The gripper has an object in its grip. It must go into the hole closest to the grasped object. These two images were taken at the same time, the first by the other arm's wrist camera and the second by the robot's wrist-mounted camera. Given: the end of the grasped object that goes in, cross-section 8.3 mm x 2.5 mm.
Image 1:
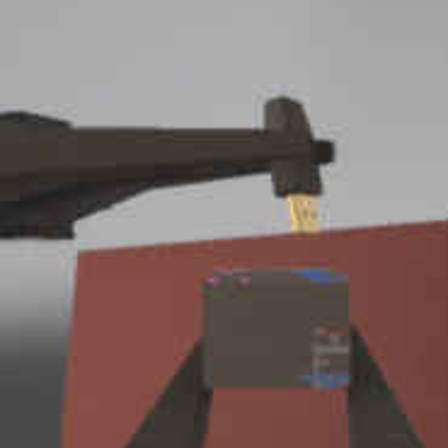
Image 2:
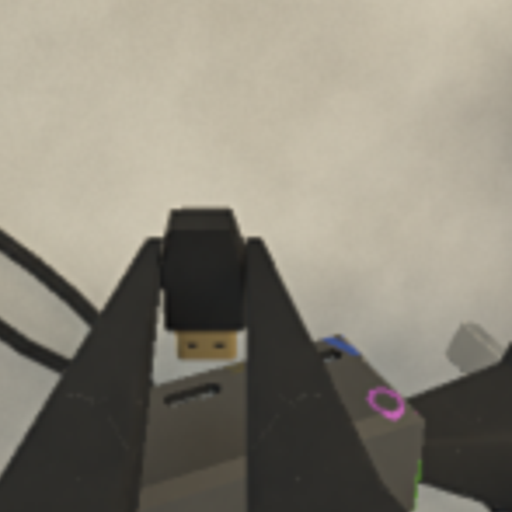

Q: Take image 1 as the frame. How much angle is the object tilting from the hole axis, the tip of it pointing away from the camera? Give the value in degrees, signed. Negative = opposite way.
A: -5

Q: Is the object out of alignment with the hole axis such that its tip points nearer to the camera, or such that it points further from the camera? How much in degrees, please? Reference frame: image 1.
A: Nearer, 5 degrees

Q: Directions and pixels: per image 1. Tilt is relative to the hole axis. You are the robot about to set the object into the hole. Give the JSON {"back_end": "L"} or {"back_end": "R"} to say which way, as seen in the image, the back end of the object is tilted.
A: {"back_end": "L"}

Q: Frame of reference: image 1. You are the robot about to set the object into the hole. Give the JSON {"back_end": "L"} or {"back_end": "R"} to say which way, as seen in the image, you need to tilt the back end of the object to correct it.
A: {"back_end": "R"}

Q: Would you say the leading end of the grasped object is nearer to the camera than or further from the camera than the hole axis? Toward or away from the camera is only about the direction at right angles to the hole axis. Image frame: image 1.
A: Nearer

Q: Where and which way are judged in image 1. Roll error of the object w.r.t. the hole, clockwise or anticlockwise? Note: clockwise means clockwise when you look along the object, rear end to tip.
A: Clockwise
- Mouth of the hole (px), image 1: (310, 269)
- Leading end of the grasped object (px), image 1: (306, 233)
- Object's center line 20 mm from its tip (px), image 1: (287, 125)
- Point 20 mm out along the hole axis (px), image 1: (310, 160)
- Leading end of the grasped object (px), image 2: (206, 355)
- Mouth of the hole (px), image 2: (192, 394)
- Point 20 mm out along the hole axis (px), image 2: (188, 271)
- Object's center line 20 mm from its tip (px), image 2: (202, 245)
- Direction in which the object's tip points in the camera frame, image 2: [0.00, 0.73, 0.68]
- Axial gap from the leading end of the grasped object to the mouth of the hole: 6.6 mm
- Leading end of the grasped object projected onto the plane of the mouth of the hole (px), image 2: (207, 393)
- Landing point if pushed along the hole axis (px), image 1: (306, 269)
